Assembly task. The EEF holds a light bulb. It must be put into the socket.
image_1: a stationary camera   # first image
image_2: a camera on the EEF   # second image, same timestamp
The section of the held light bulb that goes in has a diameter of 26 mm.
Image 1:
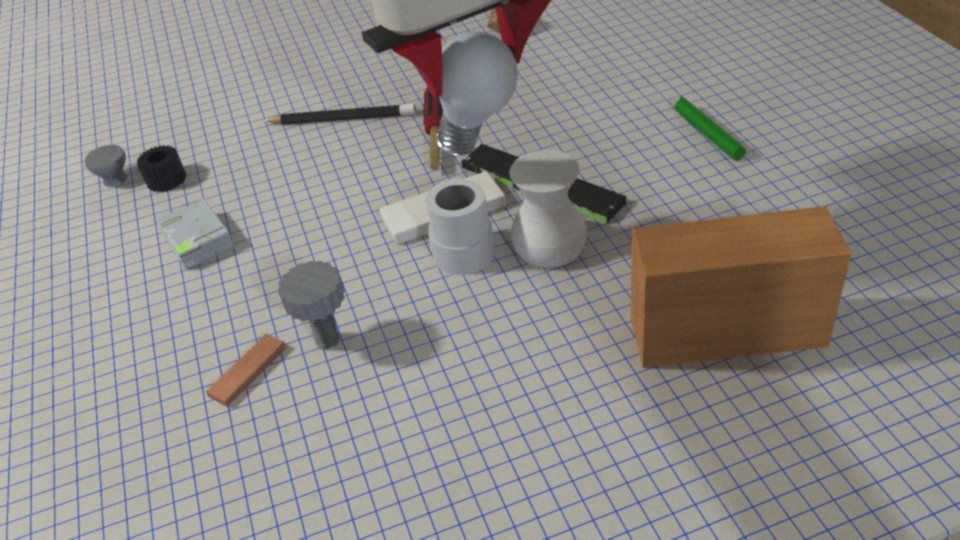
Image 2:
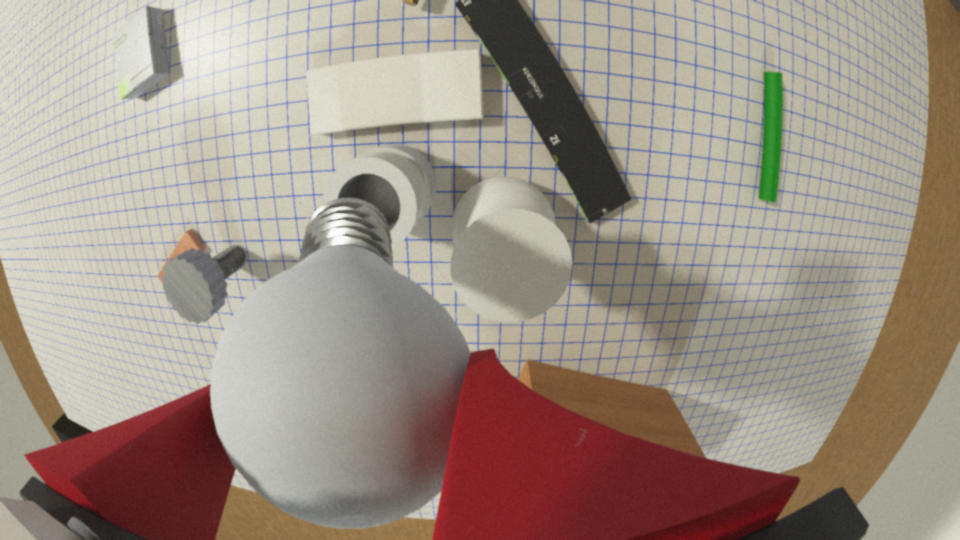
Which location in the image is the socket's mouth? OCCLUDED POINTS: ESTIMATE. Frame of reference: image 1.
(455, 197)
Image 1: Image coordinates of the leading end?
(455, 142)
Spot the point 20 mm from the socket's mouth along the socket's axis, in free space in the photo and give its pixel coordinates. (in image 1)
(451, 173)
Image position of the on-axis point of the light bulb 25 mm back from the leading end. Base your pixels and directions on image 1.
(463, 113)
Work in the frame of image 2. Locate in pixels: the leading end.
(348, 234)
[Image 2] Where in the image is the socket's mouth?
(367, 206)
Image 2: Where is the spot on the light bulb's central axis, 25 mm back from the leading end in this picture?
(345, 287)
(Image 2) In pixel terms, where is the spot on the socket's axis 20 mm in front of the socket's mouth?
(352, 219)
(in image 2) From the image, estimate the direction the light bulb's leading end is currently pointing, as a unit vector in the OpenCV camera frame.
[-0.25, -0.58, 0.77]
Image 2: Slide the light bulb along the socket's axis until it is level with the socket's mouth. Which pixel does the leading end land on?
(382, 203)
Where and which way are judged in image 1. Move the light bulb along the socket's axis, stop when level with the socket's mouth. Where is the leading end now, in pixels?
(463, 193)
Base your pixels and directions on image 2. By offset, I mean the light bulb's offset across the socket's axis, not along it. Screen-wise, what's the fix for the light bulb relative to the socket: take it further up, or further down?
Take it further down on the screen.
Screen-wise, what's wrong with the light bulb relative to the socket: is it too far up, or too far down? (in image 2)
It's too far up on the screen.
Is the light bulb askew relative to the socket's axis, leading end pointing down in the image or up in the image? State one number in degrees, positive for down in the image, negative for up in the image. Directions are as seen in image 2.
-15
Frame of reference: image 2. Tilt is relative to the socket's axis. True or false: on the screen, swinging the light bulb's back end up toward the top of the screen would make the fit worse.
False
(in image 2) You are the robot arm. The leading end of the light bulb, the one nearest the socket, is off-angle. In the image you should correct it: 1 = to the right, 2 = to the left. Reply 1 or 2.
1
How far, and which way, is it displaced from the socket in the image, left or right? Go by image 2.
6.1 mm right
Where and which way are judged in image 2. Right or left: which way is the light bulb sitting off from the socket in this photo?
right
